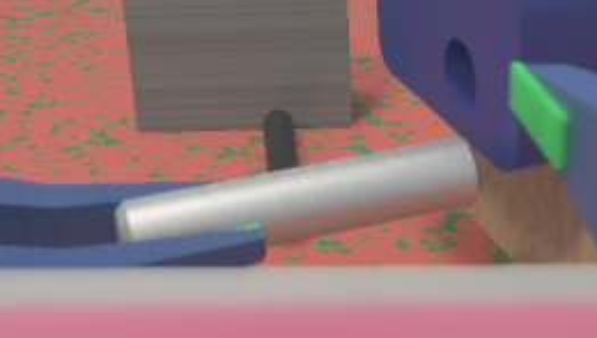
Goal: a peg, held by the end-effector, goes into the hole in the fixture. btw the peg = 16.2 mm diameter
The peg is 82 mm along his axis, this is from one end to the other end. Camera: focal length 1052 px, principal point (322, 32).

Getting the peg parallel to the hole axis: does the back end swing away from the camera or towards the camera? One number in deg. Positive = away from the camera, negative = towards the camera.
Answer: 0
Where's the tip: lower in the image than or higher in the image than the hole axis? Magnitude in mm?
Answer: 22.5 mm lower
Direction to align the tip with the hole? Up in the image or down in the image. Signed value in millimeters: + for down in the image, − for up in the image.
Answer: -22.5
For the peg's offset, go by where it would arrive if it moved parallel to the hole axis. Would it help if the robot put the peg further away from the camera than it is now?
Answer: Yes
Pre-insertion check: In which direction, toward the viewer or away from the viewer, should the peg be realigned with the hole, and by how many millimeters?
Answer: Away from the viewer, 5.2 mm
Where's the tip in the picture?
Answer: (470, 169)
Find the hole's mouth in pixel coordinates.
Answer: (460, 74)
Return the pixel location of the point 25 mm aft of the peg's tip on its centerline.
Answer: (370, 189)
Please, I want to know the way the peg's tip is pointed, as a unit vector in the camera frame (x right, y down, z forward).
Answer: [0.95, -0.15, 0.27]
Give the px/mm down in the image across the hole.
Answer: 4.1
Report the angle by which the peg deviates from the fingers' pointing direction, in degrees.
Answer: 1
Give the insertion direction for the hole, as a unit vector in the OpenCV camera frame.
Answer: [0.95, -0.15, 0.28]
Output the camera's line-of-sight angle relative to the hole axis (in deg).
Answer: 67
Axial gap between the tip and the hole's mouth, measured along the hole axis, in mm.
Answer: 4.4 mm
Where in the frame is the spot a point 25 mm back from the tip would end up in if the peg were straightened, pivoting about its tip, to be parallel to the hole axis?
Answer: (370, 189)
